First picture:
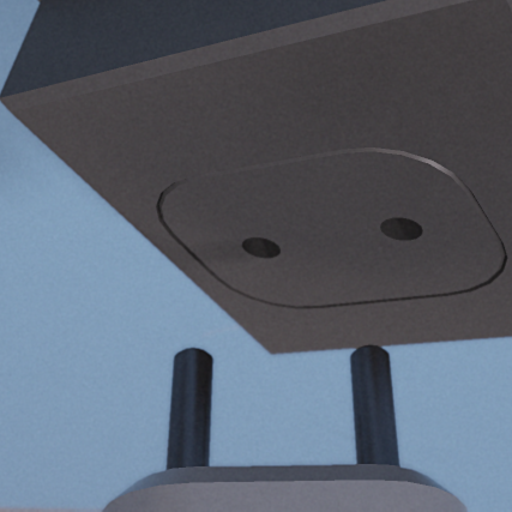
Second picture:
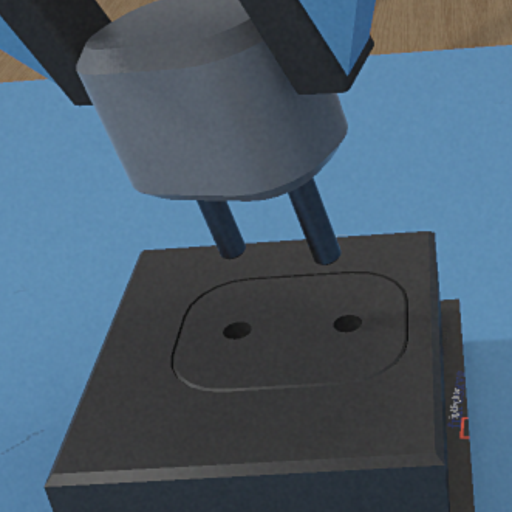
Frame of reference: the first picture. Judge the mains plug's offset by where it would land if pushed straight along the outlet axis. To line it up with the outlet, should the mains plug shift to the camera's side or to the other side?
the other side
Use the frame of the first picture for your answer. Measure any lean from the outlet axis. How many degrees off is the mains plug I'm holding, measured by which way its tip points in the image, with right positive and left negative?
-10°
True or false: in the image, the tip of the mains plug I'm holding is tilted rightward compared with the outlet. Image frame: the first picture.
False
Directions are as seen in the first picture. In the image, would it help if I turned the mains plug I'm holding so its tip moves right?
Yes
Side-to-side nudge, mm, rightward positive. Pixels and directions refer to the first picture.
3.0 mm
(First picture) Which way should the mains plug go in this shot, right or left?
It should go right.
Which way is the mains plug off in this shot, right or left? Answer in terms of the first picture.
It's off to the left.
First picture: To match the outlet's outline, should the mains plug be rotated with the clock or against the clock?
against
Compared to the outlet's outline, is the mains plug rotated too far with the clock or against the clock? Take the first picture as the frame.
with
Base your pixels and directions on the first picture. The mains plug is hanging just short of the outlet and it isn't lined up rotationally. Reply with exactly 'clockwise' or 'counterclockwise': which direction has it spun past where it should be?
clockwise
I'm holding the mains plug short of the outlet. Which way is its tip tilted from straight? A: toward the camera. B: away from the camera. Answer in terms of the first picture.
B
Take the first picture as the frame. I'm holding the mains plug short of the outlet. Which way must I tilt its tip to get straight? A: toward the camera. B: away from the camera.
A
